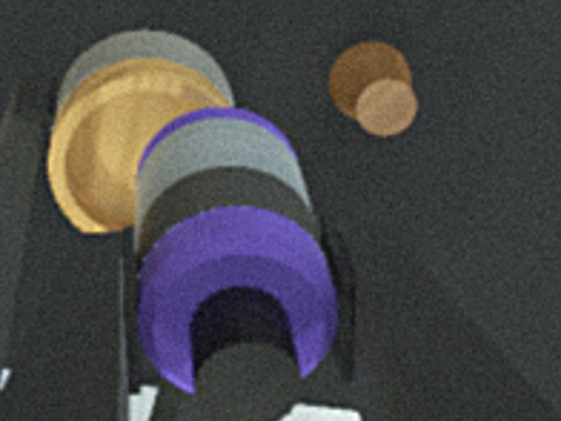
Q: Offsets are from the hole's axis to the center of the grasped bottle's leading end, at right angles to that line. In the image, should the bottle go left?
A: Yes
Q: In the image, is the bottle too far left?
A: No
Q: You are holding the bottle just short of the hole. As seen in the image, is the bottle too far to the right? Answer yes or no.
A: Yes
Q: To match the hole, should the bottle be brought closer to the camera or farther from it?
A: Farther
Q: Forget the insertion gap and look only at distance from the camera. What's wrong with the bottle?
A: Too close to the camera.
